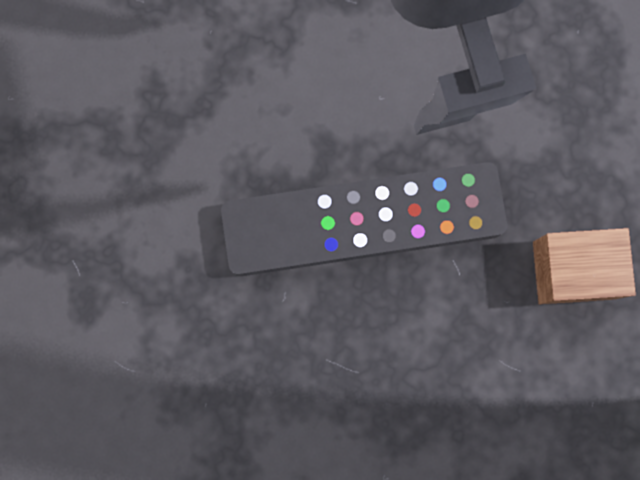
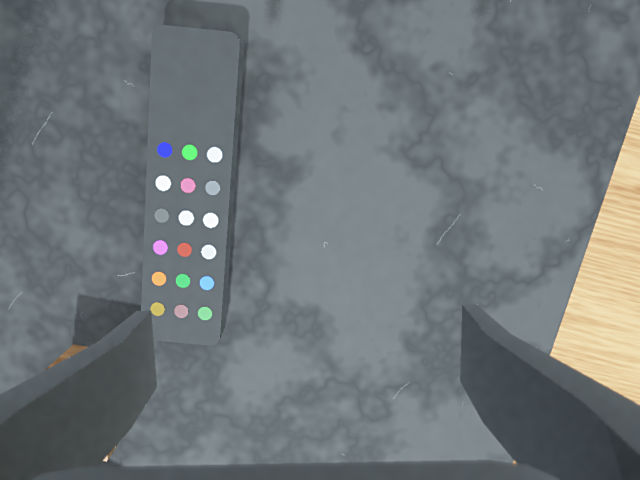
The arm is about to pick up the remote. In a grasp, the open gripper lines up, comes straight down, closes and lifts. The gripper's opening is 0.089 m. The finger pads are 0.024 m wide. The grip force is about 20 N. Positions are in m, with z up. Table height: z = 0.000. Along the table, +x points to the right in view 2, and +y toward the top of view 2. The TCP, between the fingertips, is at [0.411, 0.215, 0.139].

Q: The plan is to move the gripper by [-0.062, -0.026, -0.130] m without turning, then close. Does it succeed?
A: Yes.
